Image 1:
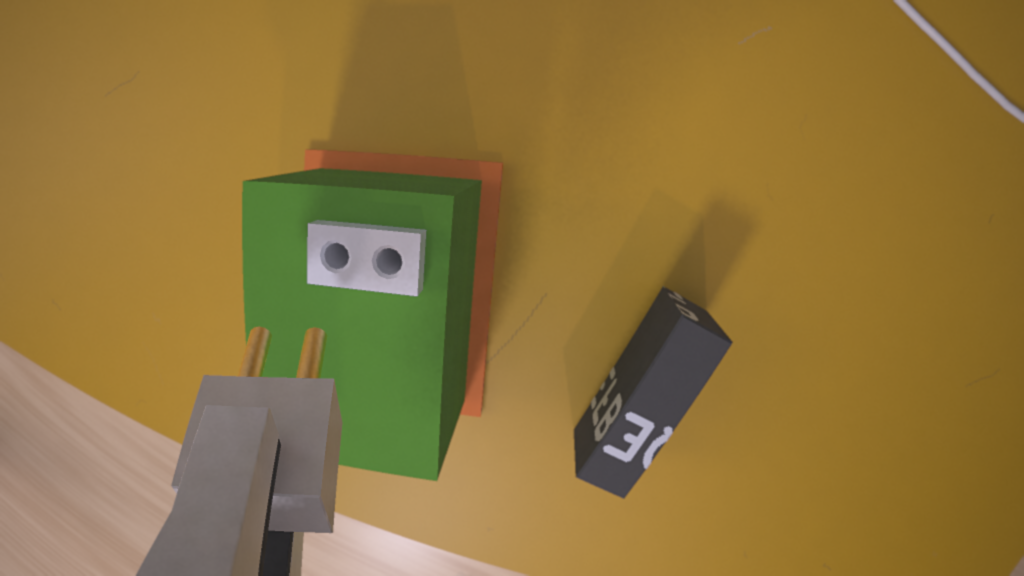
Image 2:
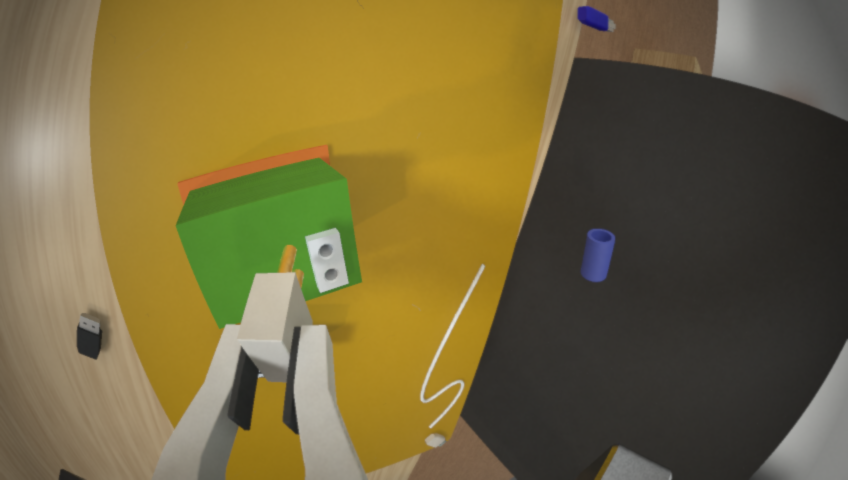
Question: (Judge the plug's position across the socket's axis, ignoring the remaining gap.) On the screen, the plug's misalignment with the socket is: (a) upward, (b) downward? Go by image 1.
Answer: (b) downward
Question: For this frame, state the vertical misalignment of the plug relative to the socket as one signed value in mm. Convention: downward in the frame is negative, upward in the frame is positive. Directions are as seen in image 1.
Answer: -14 mm
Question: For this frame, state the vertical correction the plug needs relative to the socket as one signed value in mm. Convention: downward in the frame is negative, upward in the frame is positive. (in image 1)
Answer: +14 mm
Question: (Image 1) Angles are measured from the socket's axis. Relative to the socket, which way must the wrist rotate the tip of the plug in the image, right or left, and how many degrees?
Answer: Right, 10 degrees
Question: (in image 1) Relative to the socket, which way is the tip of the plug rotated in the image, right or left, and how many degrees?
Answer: Left, 10 degrees
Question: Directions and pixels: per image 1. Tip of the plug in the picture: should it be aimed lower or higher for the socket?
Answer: lower
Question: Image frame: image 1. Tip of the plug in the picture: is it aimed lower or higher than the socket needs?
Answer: higher
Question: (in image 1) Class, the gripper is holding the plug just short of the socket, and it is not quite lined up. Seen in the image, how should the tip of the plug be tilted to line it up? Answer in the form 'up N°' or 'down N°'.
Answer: down 25°
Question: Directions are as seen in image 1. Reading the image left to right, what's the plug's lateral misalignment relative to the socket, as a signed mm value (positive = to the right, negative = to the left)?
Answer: -13 mm
